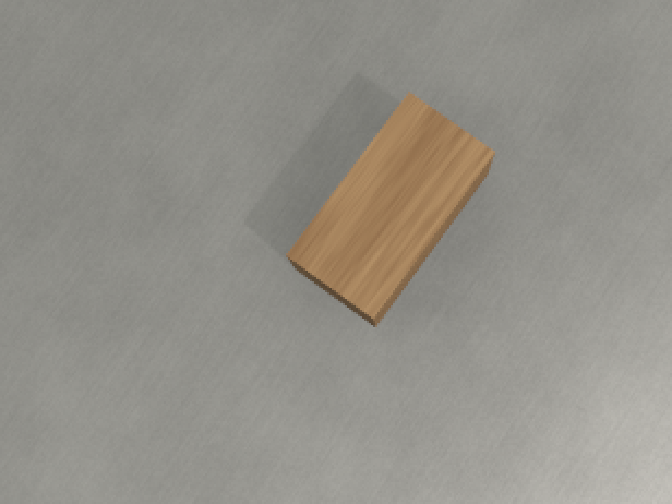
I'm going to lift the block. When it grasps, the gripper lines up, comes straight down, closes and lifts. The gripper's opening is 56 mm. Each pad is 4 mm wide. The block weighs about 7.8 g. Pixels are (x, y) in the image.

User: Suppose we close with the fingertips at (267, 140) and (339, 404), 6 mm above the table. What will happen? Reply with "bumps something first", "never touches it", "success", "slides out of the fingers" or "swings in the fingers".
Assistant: slides out of the fingers
